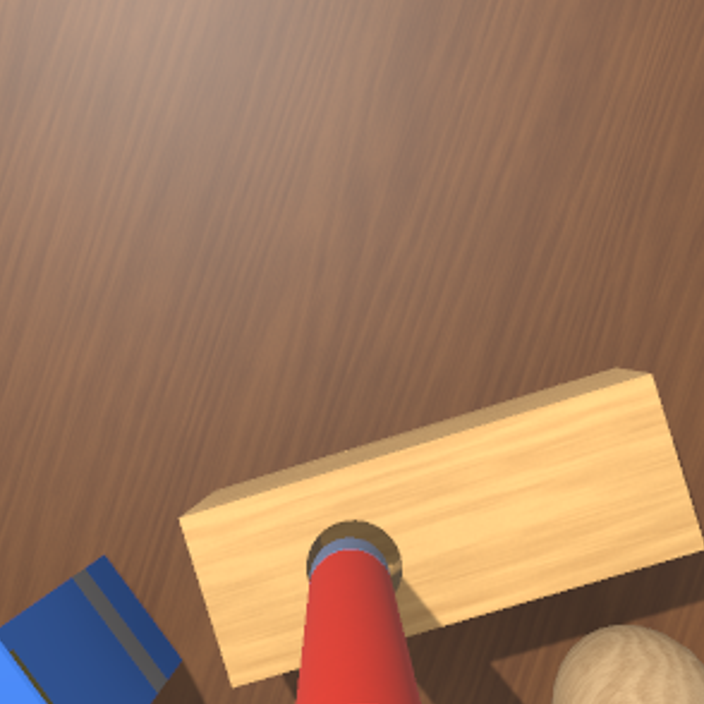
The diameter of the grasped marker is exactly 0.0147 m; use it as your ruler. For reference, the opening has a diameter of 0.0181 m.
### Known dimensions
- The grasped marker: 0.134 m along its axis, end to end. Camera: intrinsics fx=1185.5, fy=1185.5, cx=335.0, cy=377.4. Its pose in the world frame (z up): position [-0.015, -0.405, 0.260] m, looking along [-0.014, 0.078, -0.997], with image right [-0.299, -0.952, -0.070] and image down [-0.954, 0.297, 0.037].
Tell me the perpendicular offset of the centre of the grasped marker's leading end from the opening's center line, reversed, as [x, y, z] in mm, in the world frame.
[0.7, -0.9, 0.0]
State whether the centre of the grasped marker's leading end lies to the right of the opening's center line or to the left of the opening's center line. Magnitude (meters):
left, 0.0006 m
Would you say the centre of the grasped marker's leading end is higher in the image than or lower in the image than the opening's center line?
lower
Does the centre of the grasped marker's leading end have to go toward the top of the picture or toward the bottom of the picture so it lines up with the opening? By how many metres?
up, 0.0010 m
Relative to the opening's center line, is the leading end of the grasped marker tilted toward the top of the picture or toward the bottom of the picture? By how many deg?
down, 0.7°
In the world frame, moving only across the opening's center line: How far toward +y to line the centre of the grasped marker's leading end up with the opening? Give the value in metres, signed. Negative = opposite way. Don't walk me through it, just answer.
-0.0009
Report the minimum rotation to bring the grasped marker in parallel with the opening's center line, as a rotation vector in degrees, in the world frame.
[-4, 1, 0]
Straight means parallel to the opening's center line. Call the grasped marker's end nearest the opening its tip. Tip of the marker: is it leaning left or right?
Left.
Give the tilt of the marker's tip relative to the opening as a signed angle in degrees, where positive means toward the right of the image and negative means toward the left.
-4.0°
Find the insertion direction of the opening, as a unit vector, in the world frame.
[0.00, 0.00, -1.00]
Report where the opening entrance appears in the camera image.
[354, 568]
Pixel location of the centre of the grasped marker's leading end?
[349, 576]
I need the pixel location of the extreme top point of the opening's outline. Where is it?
[354, 520]
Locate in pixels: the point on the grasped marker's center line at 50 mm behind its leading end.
[354, 643]
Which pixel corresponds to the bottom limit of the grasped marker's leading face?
[349, 610]
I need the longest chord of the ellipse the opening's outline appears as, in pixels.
97 px
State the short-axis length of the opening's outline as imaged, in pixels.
95 px
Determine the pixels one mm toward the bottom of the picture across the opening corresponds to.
5.3
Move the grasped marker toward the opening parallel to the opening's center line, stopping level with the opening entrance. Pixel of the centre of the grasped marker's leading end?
[350, 573]
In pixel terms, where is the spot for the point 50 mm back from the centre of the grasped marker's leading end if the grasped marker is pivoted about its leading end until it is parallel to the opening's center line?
[329, 647]
